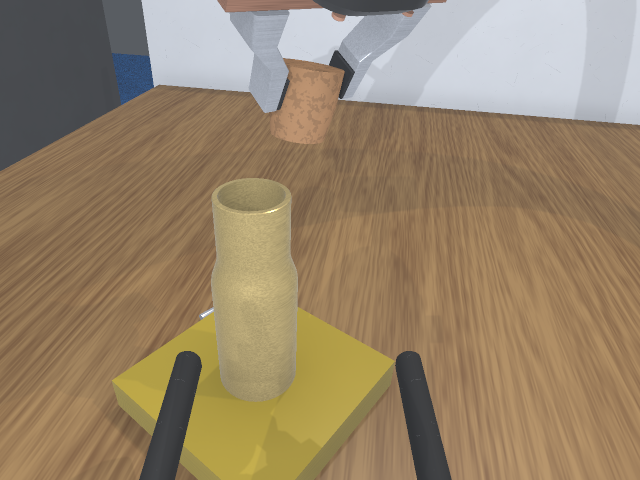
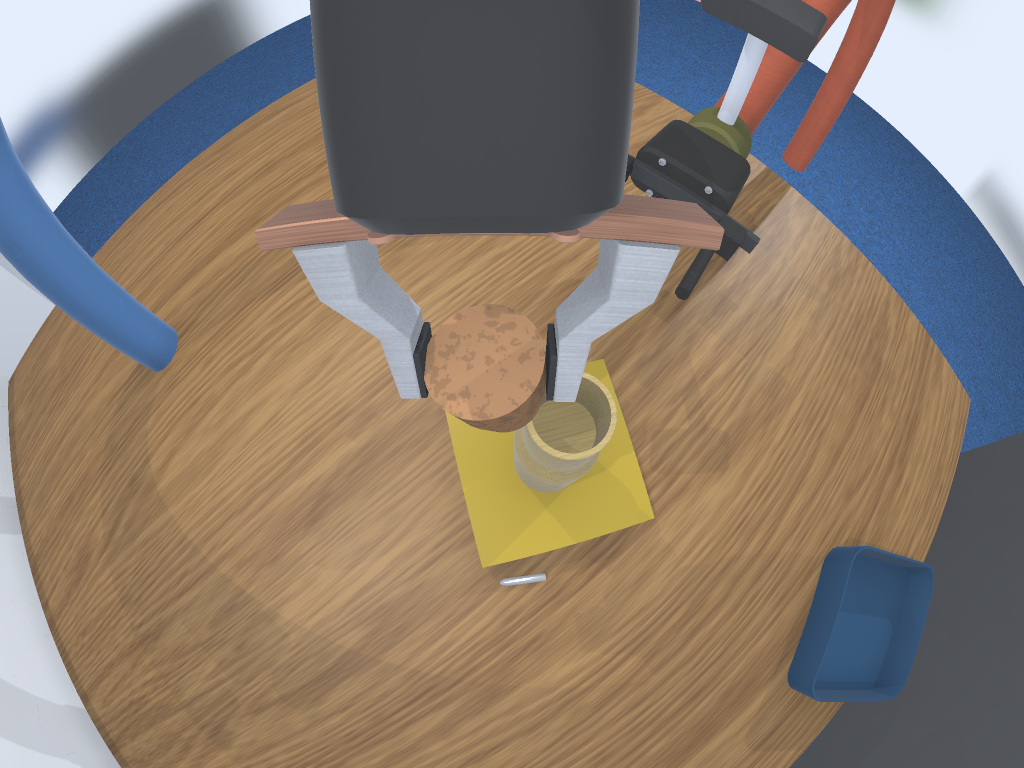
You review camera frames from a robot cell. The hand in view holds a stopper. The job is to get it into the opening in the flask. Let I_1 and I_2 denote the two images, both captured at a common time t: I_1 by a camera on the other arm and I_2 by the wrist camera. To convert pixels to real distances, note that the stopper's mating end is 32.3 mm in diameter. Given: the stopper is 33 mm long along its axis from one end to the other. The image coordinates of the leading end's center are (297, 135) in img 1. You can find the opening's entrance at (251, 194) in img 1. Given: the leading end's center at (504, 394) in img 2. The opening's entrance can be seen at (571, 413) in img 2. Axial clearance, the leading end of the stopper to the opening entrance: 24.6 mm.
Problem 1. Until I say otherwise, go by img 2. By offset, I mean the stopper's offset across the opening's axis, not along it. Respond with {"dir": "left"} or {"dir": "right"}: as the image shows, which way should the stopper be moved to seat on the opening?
{"dir": "right"}
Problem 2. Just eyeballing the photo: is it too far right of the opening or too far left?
It's too far left.
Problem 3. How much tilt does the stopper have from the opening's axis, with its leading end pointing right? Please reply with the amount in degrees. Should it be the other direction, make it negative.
9
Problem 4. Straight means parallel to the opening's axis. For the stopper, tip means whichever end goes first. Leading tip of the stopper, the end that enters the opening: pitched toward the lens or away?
Away
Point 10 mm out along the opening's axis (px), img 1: (251, 175)
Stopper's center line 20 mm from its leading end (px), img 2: (492, 375)
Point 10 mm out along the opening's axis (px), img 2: (575, 406)
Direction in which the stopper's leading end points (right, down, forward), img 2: [0.17, 0.32, 0.93]
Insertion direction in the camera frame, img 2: [0.01, 0.33, 0.94]
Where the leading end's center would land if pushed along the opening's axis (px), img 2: (505, 413)
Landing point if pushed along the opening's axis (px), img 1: (296, 181)
